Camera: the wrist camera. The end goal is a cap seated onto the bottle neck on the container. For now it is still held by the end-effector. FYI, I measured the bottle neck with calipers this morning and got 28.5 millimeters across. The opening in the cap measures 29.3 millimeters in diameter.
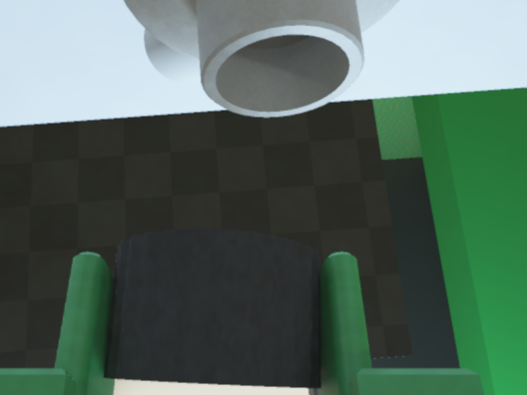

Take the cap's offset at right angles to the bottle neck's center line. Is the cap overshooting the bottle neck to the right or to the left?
left
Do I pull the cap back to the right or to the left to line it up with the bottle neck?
right
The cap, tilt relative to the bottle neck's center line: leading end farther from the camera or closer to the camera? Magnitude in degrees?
farther, 1°
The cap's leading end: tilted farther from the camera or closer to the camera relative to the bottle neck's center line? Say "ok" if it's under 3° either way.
ok
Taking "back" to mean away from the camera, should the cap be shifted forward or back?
forward
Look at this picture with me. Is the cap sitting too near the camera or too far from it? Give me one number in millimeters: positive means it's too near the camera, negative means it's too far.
-2.7 mm
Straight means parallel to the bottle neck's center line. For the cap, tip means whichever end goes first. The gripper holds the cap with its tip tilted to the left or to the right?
The tip is tilted to the right.
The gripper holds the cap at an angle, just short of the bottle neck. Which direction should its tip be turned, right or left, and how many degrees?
Left, 6 degrees
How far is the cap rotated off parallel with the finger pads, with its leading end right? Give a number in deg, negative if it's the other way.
3
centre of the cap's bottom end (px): [219, 257]
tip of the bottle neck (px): [281, 78]
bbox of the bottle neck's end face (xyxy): [204, 25, 361, 116]
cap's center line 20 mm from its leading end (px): [212, 381]
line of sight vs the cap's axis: 77°
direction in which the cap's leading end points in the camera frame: [0.05, -0.96, 0.26]
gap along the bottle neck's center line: 30.5 mm
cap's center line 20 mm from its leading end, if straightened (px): [227, 381]
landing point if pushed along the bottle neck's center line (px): [208, 94]
